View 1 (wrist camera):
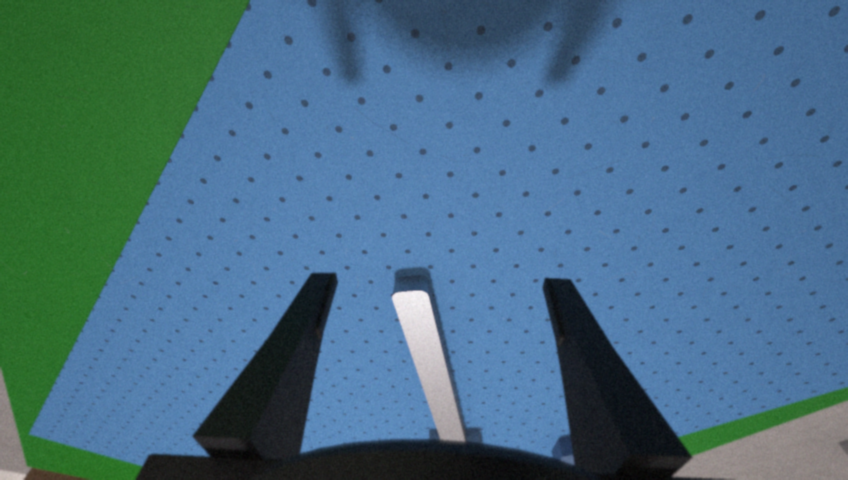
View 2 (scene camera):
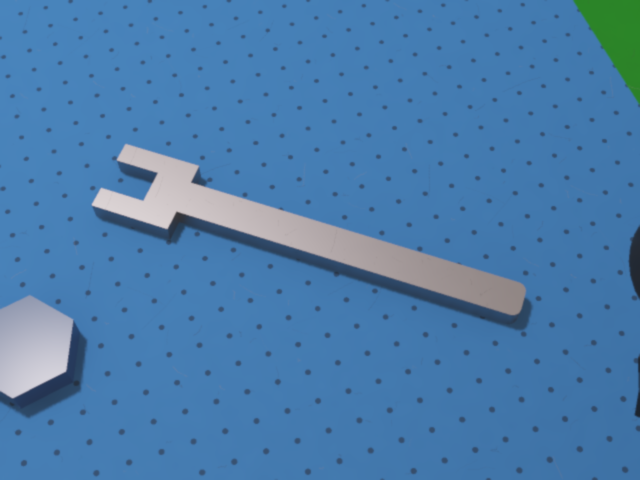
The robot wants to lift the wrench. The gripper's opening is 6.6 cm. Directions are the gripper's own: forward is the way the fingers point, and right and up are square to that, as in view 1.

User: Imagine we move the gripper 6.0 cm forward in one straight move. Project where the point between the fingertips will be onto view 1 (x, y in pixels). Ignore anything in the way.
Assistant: (441, 179)

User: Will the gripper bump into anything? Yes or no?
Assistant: No

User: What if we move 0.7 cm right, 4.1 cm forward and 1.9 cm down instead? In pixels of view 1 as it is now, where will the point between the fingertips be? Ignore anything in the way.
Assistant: (457, 241)

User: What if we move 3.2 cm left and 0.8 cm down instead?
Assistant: (342, 294)

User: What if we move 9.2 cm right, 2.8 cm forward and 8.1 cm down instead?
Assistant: (621, 356)

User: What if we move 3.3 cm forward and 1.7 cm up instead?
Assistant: (441, 180)

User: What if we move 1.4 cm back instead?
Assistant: (438, 313)

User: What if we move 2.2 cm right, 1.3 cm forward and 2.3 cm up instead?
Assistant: (513, 198)

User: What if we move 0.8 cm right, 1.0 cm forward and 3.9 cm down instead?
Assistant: (458, 329)

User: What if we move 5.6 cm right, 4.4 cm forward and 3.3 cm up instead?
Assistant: (606, 124)
